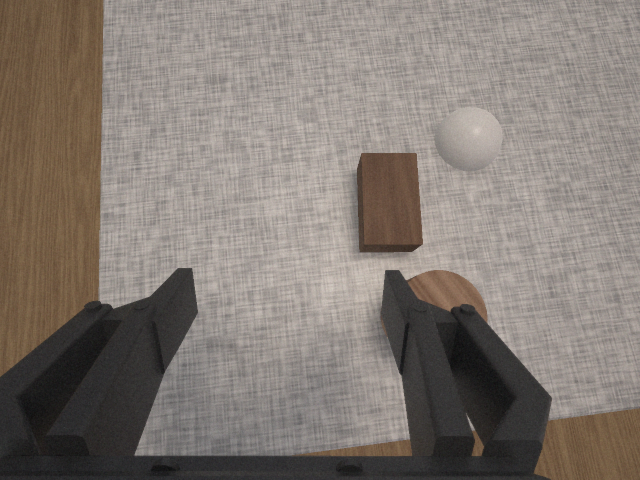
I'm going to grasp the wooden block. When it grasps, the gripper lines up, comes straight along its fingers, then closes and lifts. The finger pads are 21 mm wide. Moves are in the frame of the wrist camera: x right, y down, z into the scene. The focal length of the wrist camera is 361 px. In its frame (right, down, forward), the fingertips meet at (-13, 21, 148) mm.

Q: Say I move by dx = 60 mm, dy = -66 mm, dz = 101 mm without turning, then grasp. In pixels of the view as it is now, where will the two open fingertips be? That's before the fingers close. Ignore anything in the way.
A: (333, 174) and (444, 175)

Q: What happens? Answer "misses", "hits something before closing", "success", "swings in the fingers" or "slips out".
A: success
